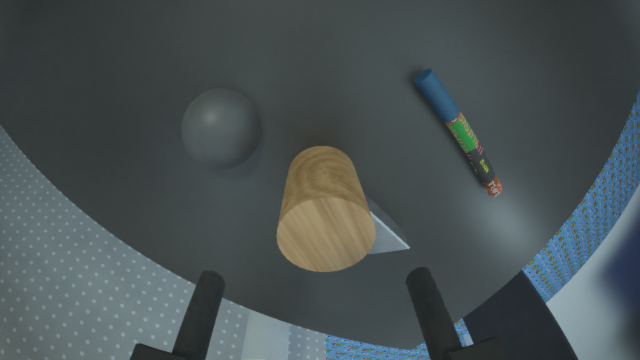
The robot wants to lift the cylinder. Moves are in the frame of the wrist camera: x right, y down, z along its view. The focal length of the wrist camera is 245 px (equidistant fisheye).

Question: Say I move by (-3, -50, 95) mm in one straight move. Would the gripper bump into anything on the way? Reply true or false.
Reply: true

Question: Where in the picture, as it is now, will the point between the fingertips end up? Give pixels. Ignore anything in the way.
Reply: (313, 175)

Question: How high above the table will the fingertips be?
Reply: 0 mm
